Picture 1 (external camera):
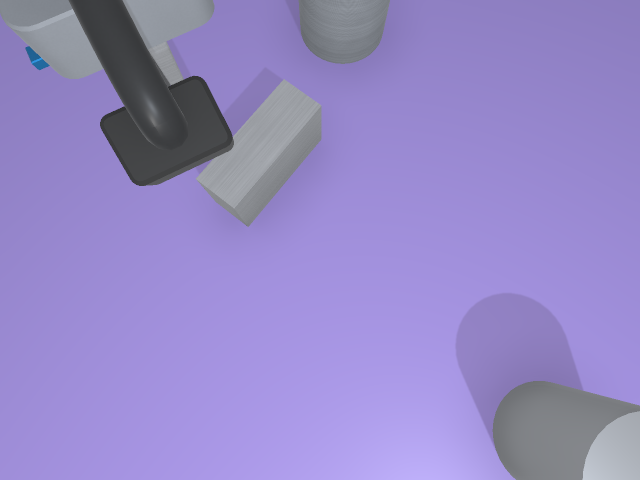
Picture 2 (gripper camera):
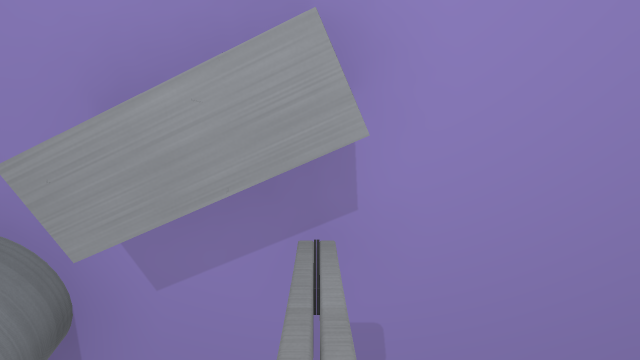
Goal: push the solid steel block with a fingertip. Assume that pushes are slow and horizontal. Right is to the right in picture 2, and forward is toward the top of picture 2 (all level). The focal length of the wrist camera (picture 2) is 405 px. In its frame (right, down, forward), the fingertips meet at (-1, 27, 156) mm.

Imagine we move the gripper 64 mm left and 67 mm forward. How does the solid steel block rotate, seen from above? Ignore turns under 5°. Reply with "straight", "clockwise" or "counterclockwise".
clockwise
